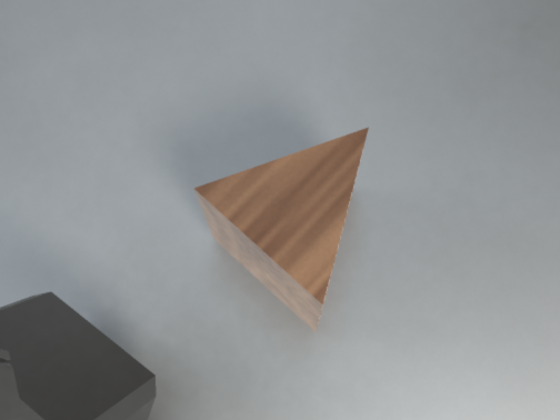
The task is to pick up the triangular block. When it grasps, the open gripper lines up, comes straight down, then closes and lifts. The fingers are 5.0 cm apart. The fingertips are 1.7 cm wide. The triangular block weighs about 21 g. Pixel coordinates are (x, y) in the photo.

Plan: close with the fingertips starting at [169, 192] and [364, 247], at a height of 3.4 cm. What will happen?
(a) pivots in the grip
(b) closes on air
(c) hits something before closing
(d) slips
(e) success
e
